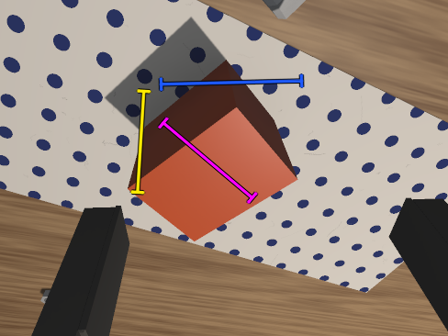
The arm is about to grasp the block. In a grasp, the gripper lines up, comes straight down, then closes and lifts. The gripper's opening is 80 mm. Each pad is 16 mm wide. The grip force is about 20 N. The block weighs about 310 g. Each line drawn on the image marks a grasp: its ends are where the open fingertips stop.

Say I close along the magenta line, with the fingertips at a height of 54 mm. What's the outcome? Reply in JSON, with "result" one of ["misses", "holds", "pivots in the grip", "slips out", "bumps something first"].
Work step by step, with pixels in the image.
Open fingertips: [163, 122] and [252, 197]
Way in: clear.
The fingers overlap it by 21 mm from their tips.
Width at the pads: 59 mm
Once gripped, the pads press on it about 5° from head-on.
Weight: about 310 g
Center of mass: [210, 149], 1 mm horizontally from the middle of where it's gripped
The pads can hold that.
Answer: {"result": "holds"}
